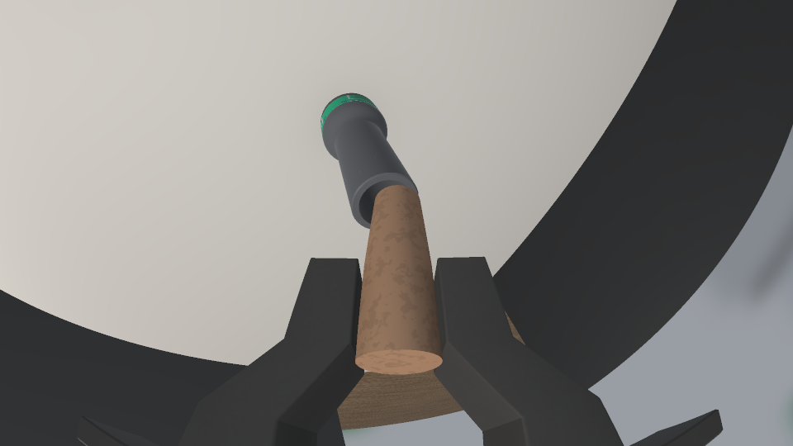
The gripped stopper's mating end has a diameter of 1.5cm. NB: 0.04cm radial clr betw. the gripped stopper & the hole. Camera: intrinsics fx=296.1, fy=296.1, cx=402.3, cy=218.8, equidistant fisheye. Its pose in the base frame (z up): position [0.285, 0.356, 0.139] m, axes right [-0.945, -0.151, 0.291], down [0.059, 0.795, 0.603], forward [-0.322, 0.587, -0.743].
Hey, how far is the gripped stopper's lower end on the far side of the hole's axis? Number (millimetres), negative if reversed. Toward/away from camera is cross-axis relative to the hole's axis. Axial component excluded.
-1
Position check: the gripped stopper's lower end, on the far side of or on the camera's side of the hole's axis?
Camera's side
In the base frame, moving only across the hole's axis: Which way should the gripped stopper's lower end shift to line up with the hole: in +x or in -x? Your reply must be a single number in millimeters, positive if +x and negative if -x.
2
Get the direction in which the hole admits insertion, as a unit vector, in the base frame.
[0.00, 0.00, -1.00]
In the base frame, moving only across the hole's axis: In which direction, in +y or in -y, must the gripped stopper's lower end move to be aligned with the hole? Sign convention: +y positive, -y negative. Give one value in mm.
3
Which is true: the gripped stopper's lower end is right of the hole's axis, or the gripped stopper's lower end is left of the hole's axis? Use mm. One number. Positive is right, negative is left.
3
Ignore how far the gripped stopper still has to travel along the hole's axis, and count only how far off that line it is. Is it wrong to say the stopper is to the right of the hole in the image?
No
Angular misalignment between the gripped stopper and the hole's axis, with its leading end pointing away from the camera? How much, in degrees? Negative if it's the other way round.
-1
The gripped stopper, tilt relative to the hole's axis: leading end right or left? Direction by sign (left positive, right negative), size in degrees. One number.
-17
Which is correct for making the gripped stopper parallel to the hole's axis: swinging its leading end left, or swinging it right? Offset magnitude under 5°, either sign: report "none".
Left
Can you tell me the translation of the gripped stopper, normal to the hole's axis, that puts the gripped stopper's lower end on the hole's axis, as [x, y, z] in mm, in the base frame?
[2.0, 2.7, 0.0]
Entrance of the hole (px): (385,204)
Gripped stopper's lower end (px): (397,202)
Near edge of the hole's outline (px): (375,183)
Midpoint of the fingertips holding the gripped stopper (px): (398,286)
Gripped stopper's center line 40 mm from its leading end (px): (398,346)
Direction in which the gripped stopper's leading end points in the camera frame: [-0.02, -0.71, 0.71]
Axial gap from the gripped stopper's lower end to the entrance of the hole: 4 mm
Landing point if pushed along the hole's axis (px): (393,195)
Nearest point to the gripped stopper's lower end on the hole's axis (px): (389,211)
